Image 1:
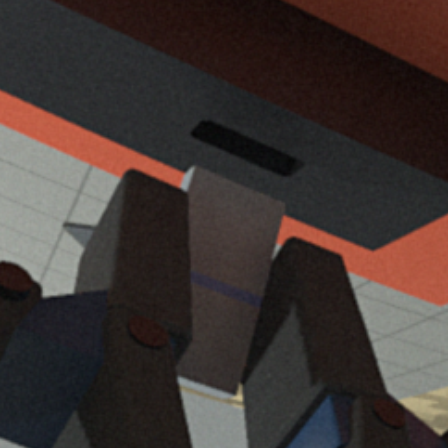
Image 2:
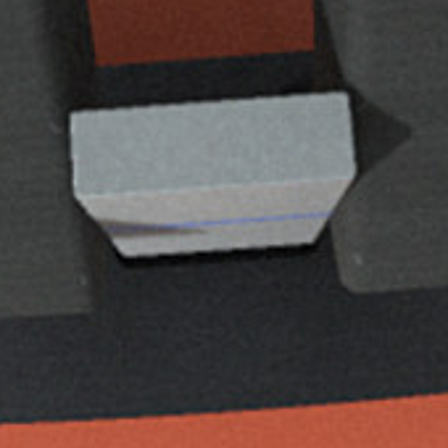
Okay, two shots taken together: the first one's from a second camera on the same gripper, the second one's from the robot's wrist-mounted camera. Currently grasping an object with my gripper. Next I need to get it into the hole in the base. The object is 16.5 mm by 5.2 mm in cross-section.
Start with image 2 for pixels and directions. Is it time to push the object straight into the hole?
Yes. It's lined up and straight, so guide it straight in.
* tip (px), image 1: [235, 189]
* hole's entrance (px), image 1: [247, 149]
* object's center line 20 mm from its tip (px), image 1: [202, 304]
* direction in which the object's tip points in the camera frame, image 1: [0.27, -0.77, 0.58]
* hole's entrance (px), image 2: [216, 221]
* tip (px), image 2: [216, 219]
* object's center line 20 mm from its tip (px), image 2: [214, 180]
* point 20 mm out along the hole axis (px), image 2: [213, 186]
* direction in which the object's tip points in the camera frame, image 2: [0.07, 0.21, 0.98]
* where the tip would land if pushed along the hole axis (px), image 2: [217, 229]
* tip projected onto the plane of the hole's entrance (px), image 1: [246, 151]

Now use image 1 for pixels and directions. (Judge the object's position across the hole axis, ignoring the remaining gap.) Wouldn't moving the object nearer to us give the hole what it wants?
Yes

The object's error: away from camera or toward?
Away from the camera.
